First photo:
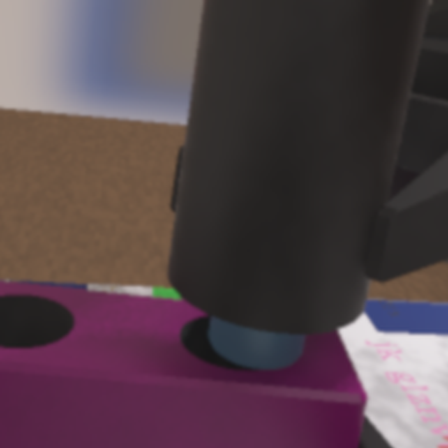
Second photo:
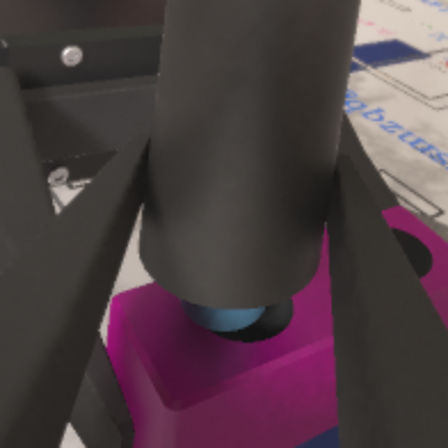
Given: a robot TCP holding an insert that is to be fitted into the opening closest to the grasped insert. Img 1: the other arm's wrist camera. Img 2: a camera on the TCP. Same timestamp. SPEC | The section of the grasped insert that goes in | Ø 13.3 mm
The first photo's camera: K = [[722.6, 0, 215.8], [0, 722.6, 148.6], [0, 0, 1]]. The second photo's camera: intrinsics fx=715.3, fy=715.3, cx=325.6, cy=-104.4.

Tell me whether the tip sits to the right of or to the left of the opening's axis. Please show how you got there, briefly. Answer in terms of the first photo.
Tip at (255, 344), opening at (232, 340)
Gap along the axis ≈ 0.7 mm
Pushed straight in, it lands at (254, 348)
Its miss has a component of 23.1 px to the right
Scale that way ≈ 7.11 px/mm
Offset = 23.1 / 7.11 = 3.2 mm
Answer: Right
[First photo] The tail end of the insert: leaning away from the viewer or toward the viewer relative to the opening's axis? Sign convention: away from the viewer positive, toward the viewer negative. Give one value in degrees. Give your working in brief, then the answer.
If it were straight, the insert would be seen about 61° from end-on
It's seen about 61° from end-on
Its tail end leans 61 - 61 = 0°
Answer: 0
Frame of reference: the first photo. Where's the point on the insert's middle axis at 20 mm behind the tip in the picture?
(278, 210)
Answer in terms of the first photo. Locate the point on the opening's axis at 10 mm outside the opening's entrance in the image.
(242, 276)
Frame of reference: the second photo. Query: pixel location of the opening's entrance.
(244, 304)
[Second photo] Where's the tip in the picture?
(223, 299)
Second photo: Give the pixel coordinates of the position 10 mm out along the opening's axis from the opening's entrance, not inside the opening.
(253, 244)
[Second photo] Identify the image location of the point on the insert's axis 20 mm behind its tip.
(239, 178)
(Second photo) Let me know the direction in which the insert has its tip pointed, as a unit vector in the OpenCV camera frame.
[-0.14, 0.98, 0.14]
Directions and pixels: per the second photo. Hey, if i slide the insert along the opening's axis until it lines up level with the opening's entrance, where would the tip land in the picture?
(222, 303)
